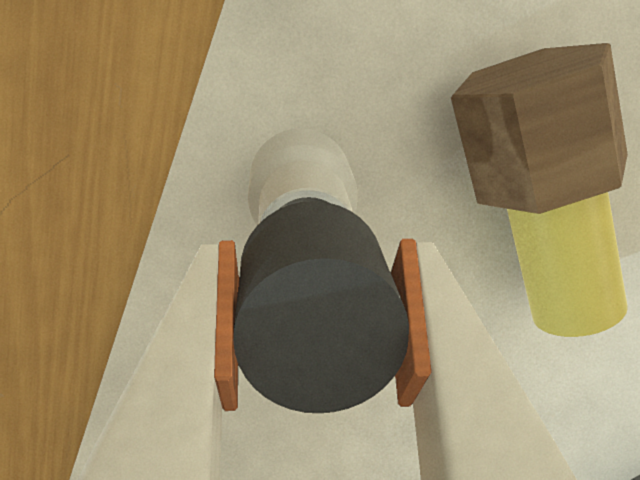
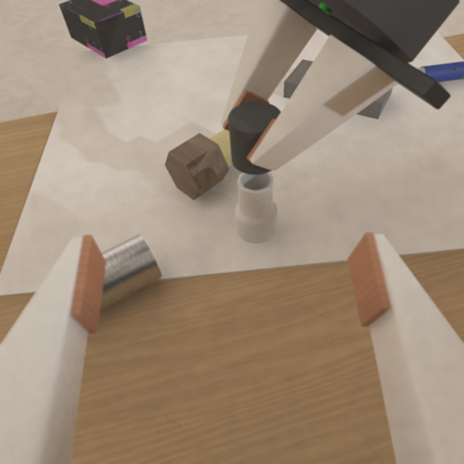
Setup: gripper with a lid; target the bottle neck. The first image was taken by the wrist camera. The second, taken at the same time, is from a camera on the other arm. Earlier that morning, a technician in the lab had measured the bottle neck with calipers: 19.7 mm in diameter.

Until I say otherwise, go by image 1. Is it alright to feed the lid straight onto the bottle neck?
Yes. It's lined up and straight, so slide it straight on.
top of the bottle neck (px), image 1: (308, 236)
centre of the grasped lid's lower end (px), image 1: (311, 268)
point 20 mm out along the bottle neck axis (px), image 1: (313, 279)
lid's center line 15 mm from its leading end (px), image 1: (317, 307)
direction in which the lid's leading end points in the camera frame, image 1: [-0.07, -0.37, 0.93]
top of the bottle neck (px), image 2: (255, 179)
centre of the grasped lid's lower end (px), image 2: (255, 158)
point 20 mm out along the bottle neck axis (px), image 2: (254, 150)
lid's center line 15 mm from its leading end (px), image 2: (255, 134)
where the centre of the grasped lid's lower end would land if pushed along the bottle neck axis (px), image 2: (256, 179)
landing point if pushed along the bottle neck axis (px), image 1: (307, 238)

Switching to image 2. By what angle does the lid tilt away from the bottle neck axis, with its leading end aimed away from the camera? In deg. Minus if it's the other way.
0
